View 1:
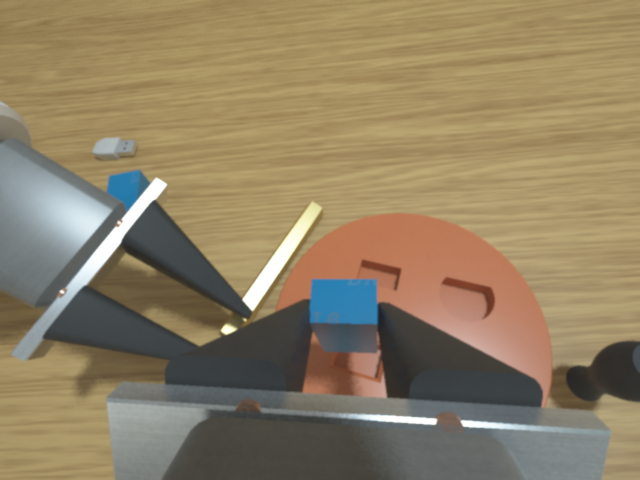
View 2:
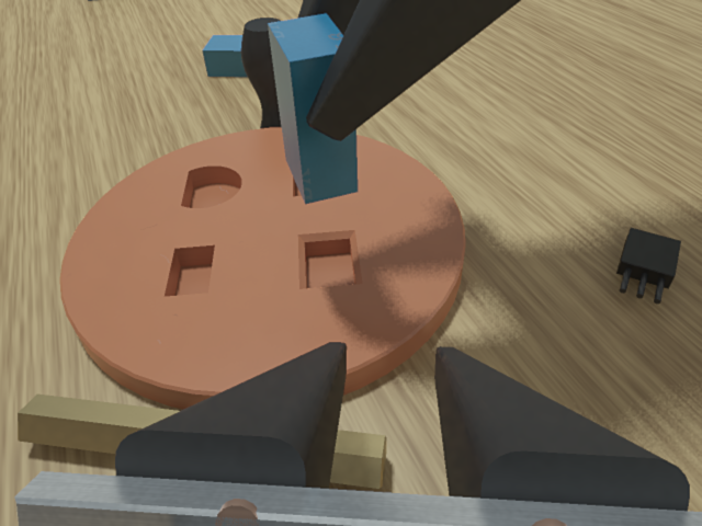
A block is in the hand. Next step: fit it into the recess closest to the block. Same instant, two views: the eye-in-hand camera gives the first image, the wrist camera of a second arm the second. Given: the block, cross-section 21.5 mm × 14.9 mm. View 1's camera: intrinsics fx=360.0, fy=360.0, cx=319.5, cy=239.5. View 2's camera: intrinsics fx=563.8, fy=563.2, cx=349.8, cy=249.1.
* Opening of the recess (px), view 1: [359, 355]
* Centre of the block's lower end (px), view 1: [350, 334]
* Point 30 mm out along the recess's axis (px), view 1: [359, 340]
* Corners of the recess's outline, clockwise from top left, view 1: [341, 333], [384, 345], [377, 377], [333, 364]
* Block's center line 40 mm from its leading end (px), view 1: [343, 300]
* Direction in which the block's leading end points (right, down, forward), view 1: [0.13, 0.49, 0.86]
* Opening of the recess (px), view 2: [328, 257]
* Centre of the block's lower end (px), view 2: [320, 175]
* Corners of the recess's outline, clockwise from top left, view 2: [303, 237], [349, 234], [355, 279], [305, 284]
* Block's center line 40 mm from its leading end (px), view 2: [309, 37]
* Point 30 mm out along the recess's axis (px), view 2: [322, 183]
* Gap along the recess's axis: 35 mm
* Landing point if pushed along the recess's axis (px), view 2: [328, 266]
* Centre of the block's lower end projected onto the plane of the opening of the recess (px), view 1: [351, 352]

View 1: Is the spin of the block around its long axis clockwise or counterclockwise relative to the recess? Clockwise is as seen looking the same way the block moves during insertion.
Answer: Counterclockwise

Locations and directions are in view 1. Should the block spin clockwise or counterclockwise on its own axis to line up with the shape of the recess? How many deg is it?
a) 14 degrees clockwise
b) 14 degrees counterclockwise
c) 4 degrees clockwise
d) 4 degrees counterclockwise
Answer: a

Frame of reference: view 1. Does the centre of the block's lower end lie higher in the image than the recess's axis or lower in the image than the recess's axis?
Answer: Higher

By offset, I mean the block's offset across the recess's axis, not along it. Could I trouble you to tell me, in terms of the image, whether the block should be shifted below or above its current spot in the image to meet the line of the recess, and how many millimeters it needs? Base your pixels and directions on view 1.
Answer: Below, 1 mm

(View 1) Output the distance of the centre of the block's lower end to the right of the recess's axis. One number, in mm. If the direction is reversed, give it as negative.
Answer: -4

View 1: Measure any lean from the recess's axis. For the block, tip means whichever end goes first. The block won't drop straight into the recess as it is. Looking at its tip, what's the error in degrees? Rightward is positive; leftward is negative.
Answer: +3°

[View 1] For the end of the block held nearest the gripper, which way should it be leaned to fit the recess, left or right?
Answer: right

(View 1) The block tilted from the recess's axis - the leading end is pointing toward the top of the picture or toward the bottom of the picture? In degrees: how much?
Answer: Down, 1 degree

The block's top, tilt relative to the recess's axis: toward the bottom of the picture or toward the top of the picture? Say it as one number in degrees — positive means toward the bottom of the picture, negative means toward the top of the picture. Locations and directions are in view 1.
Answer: -1

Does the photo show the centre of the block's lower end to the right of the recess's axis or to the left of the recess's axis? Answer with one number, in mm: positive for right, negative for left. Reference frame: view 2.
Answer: 0

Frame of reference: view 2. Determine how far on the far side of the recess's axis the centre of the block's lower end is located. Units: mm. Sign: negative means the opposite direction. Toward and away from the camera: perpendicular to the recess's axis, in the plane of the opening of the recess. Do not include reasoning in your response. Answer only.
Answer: -4

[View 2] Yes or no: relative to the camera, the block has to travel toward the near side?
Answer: No
